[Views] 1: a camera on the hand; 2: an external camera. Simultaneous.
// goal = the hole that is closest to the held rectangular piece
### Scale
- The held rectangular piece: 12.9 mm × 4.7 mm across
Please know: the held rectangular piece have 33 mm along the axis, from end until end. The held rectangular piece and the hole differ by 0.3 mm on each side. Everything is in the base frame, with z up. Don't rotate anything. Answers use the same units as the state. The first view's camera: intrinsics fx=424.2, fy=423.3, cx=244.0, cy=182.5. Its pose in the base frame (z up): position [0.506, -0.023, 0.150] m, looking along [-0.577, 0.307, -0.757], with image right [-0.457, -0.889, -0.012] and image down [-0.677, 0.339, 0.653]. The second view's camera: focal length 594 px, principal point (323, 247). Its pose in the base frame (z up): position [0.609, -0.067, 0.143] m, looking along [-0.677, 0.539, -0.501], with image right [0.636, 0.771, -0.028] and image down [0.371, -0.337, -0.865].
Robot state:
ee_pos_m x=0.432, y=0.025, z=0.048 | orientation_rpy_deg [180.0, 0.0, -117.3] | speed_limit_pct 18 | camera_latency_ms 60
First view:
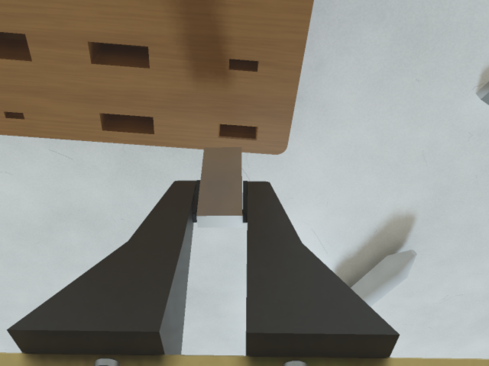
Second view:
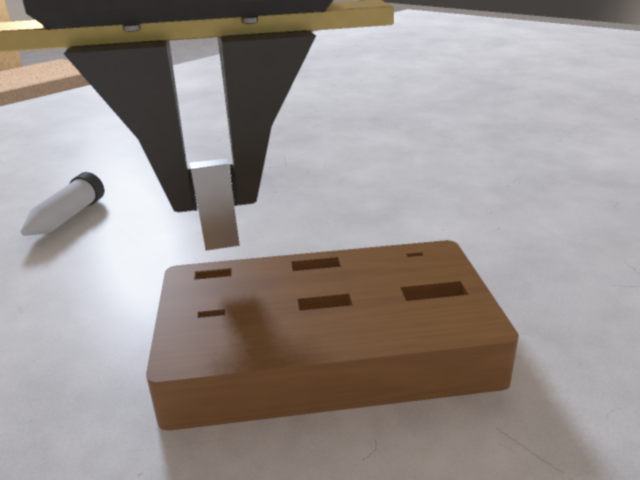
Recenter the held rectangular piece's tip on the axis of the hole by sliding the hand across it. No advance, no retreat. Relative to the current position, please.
x=-0.001, y=-0.005, z=0.000
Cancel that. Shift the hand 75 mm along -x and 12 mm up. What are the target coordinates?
x=0.357, y=0.025, z=0.060
